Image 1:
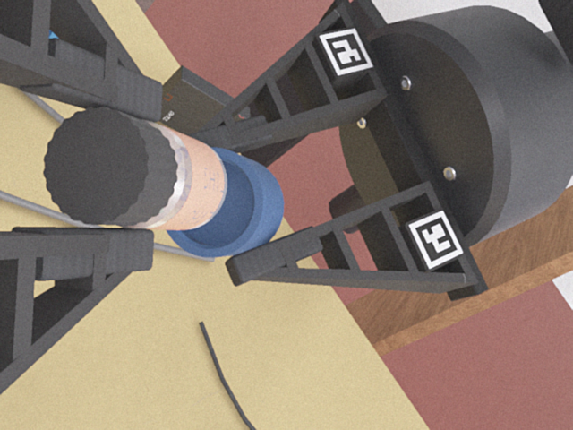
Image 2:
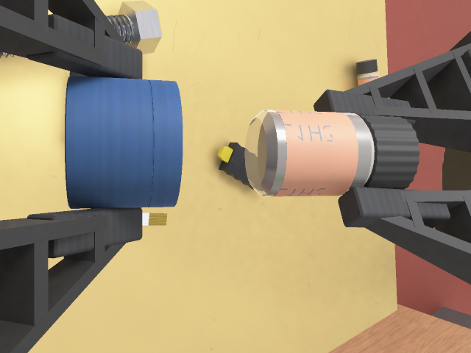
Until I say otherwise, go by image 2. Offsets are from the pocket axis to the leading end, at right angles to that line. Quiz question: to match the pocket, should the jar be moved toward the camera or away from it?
Away from it

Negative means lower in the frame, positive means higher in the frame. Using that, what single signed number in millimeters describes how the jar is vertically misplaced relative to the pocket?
-1.8 mm
